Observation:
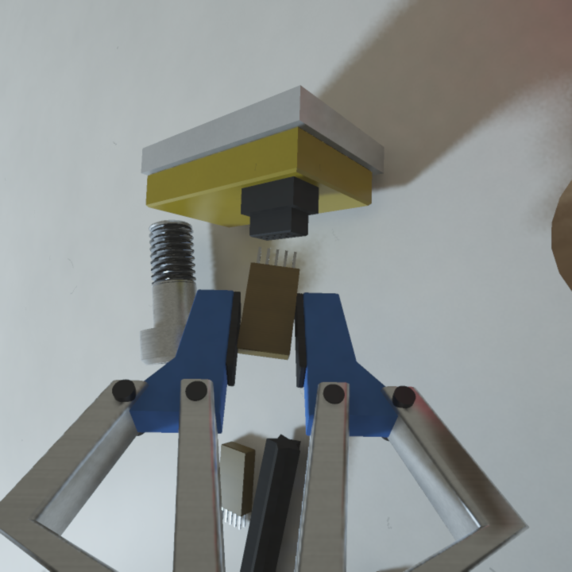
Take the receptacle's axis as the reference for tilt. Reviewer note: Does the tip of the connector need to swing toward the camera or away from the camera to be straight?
The tip needs to swing 18° toward the camera.

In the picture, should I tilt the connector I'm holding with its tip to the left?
Yes

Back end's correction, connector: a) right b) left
a

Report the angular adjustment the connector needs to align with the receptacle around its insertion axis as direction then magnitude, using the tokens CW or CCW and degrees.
CCW 41

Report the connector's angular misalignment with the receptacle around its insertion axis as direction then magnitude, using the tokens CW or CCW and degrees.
CW 41

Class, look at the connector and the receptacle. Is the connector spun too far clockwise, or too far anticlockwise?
clockwise
